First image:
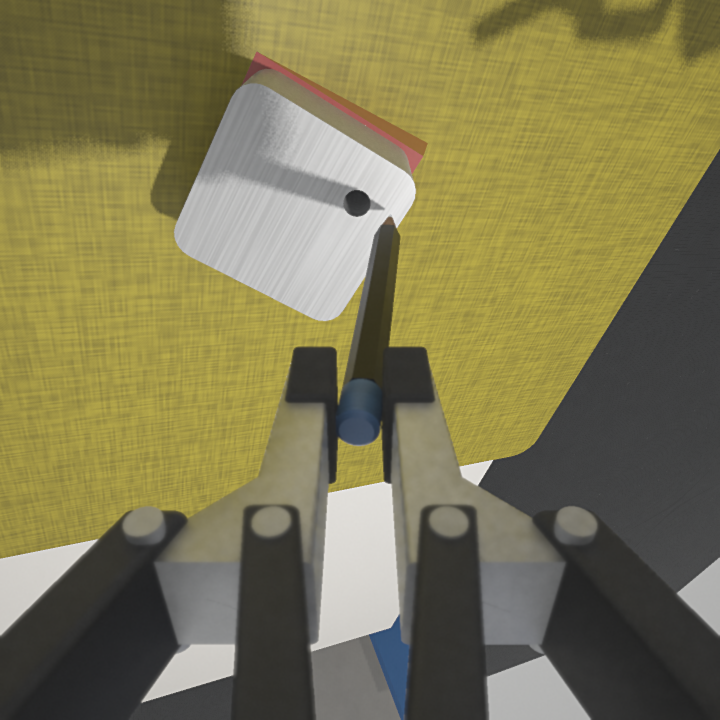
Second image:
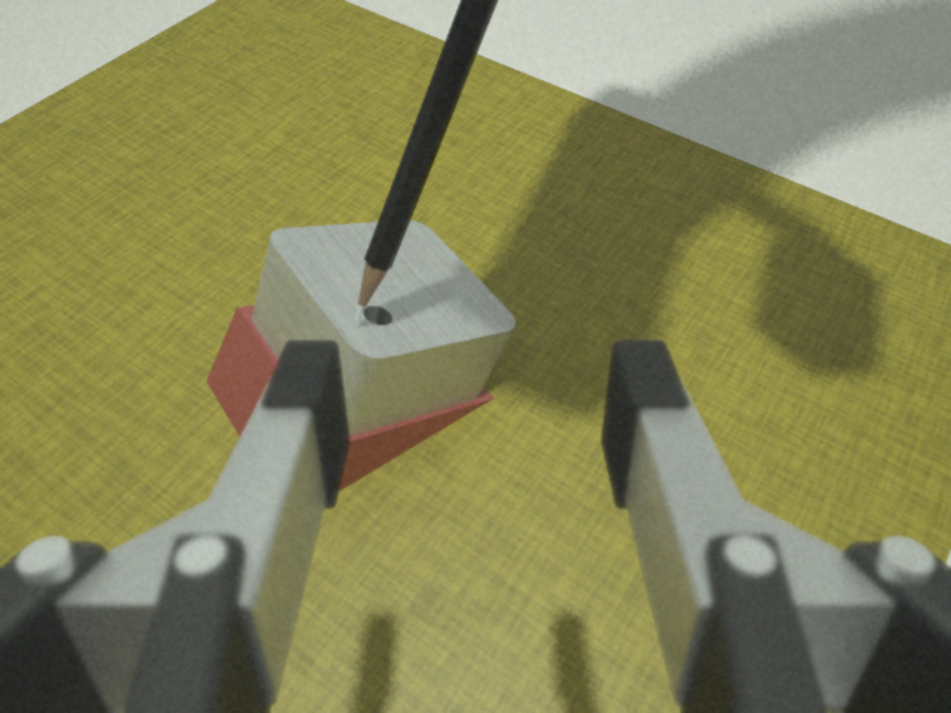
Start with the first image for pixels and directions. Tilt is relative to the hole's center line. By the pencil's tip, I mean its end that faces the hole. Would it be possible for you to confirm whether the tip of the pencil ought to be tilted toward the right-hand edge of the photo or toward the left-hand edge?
It ought to be tilted toward the left-hand edge.

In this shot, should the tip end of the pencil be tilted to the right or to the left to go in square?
It should be tilted to the left.

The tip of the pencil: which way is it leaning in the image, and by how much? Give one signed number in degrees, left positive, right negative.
-5.5°

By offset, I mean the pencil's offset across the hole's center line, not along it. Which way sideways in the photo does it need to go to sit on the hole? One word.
left

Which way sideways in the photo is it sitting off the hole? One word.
right

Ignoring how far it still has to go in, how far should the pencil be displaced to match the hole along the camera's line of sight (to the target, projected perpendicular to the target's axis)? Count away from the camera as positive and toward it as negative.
-3.4 mm
